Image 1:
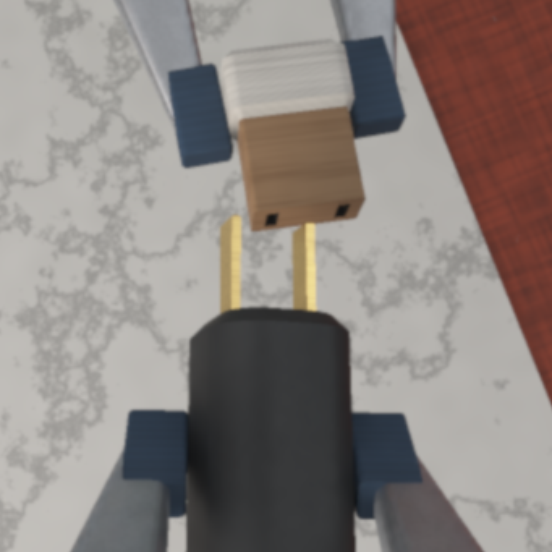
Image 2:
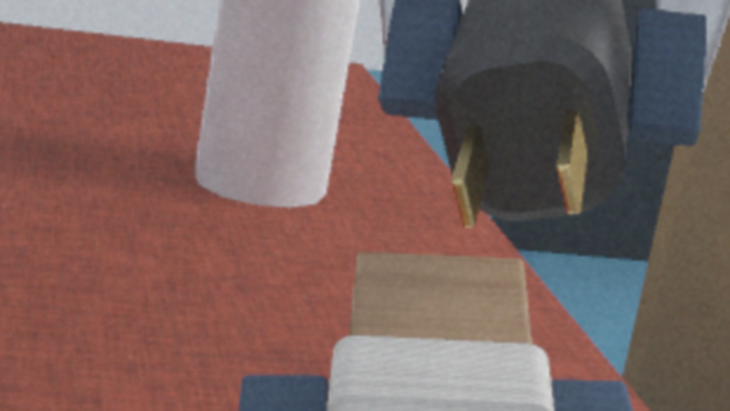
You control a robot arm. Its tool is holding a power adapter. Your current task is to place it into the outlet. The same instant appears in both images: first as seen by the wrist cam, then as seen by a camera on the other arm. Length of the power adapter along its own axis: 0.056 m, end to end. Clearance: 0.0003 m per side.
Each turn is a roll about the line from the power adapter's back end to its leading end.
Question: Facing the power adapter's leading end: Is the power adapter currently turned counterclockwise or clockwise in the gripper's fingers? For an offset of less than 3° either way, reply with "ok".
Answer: Counterclockwise
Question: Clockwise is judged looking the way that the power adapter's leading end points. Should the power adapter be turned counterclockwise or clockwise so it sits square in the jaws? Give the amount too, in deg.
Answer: Counterclockwise, 15.8°
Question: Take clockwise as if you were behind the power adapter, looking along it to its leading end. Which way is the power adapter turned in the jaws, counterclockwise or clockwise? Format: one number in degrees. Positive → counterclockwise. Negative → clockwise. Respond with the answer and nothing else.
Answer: -15.8
